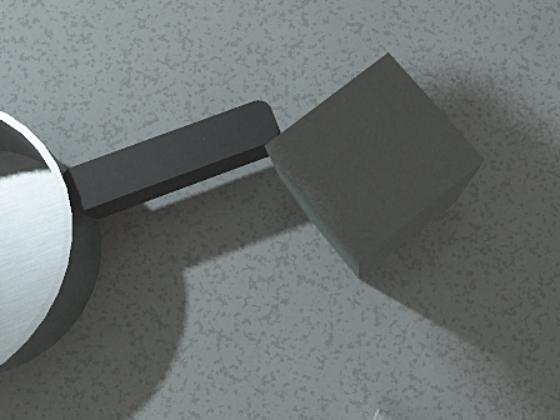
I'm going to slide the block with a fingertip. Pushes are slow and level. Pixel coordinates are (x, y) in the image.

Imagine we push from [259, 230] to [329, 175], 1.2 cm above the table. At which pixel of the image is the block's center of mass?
[372, 177]

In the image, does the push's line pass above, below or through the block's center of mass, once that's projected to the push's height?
Above it

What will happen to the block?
It slides, and turns clockwise by about 25° (seen from above).
